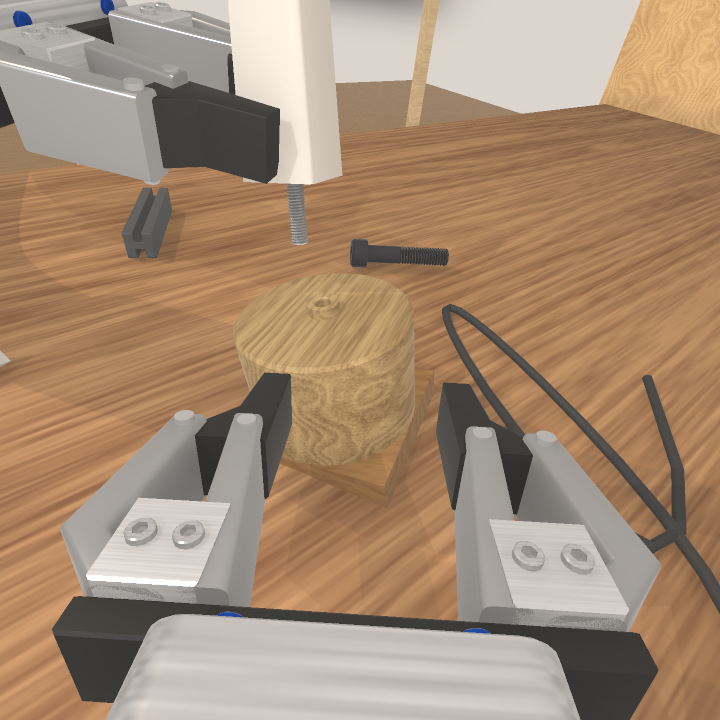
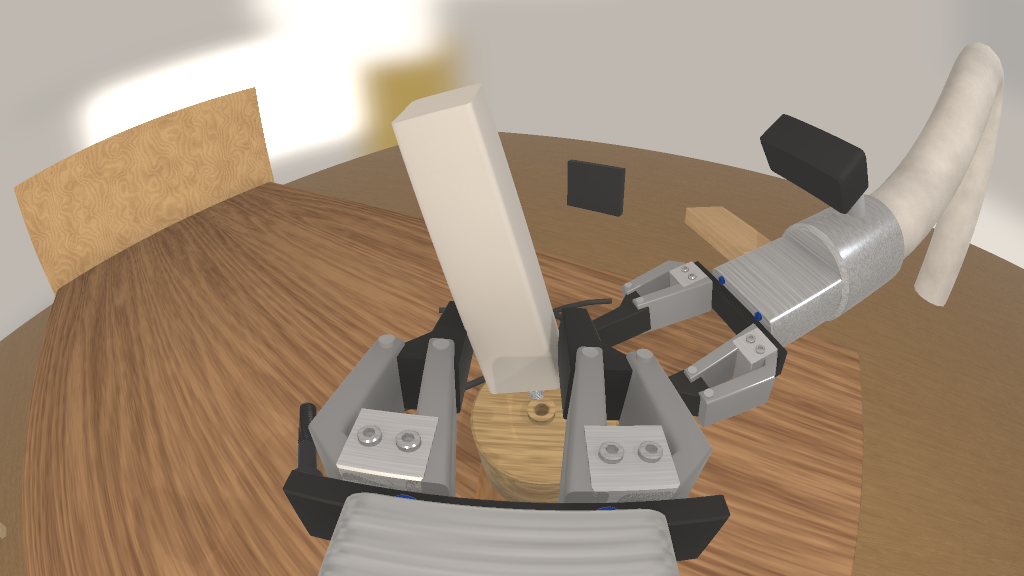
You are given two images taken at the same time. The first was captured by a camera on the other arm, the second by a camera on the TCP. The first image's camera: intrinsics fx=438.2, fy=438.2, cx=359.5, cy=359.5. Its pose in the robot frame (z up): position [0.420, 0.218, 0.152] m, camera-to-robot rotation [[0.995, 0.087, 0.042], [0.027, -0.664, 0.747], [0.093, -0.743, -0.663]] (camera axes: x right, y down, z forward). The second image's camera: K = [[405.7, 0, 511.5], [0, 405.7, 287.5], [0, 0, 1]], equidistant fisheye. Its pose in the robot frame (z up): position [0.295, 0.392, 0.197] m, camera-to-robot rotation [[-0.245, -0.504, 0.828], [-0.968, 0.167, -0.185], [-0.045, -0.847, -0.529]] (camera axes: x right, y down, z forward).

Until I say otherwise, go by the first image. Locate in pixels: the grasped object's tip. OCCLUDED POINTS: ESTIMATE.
[299, 243]
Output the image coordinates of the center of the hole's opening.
[322, 301]
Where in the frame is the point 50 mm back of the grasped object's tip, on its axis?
[286, 75]
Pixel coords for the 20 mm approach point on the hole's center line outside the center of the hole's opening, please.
[314, 252]
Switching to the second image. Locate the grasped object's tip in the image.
[537, 394]
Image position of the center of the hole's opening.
[541, 408]
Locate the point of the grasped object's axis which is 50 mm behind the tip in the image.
[507, 306]
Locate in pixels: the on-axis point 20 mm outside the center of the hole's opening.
[541, 384]
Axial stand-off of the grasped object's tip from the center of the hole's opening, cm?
2.2 cm
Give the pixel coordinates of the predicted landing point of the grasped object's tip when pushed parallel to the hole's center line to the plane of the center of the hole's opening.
[537, 420]
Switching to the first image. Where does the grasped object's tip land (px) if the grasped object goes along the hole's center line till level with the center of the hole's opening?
[309, 298]
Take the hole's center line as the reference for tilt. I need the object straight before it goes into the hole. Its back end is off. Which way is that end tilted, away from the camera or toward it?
Away from the camera.
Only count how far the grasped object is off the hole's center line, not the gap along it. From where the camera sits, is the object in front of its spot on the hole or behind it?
behind
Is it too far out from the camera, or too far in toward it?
Too far out from the camera, 4 mm.
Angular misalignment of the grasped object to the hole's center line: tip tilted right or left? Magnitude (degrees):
Left, 5°
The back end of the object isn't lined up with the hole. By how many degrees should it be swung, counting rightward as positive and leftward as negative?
-5°
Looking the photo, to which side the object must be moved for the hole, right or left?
Right
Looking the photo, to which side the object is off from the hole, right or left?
Left
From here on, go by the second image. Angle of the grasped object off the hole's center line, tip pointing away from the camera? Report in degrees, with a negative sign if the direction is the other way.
-1
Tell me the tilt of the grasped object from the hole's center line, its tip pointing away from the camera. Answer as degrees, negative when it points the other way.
-1
